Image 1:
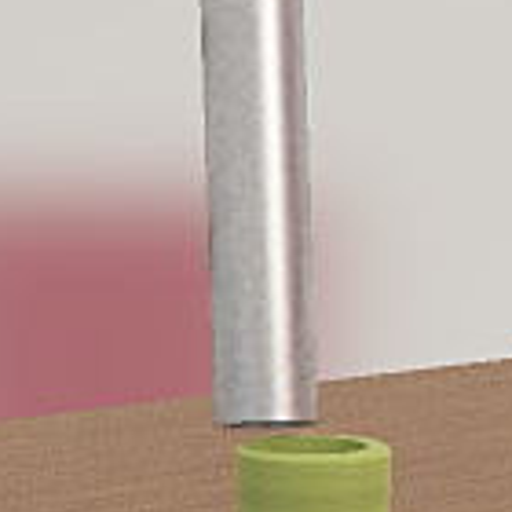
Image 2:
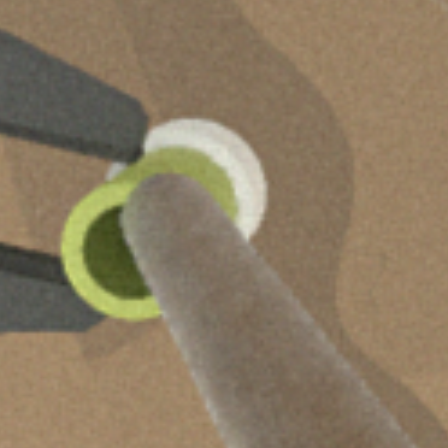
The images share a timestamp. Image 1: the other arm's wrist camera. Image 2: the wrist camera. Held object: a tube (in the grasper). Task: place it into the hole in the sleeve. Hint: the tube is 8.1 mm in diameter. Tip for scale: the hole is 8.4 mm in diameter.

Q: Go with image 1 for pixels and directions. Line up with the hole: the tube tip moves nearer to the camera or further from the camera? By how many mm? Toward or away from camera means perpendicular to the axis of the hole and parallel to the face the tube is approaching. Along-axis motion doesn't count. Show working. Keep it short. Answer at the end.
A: Image 1: leading end at (266, 424), hole at (313, 445)
Image 2: leading end at (170, 220), hole at (131, 252)
Let g be the gap along the axis, d the offset away from image 1's camera, and s the offset to the right in image 1
s ≈ -3.7 mm
In image 1 it looks 1.5 mm out along the axis: 0.99 g + 0.16 d = 1.5
In image 2 it looks 0.3 mm across the axis (down is positive): 0.83 d + 0.55 s = 0.3
Solving: g = 1.1 mm, d = 2.8 mm
Answer: Nearer, 2.8 mm
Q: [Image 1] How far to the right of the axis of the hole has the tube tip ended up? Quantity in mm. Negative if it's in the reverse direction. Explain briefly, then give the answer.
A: Leading end at (266, 424), hole at (313, 445)
Gap along the axis ≈ 1.1 mm
Pushed straight in, it lands at (266, 438)
Its miss has a component of 47.3 px to the left
Scale that way ≈ 12.85 px/mm
Offset = 47.3 / 12.85 = 3.7 mm
Answer: -3.7
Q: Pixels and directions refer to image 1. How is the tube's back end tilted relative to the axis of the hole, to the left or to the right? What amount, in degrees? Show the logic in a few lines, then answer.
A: Leading end at (266, 424)
30 mm back along its center line: (253, 44)
If it were straight, that would be at (268, 25)
The difference has a component of 16.9 px to the left
At about 13.06 px/mm, that's 16.9 / 13.06 = 1.3 mm
Its back end leans asin(1.3 / 30) = 2° that way, so its leading end points to the right
Answer: Left, 2 deg
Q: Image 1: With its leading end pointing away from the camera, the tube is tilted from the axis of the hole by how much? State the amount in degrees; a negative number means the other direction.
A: -13
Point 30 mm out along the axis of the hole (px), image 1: (318, 38)
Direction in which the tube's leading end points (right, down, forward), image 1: [0.04, 1.00, -0.01]
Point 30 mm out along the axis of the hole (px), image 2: (62, 318)
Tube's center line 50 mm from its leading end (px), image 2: (246, 339)
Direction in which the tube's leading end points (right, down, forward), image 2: [-0.29, -0.26, 0.92]
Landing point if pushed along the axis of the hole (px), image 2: (172, 218)
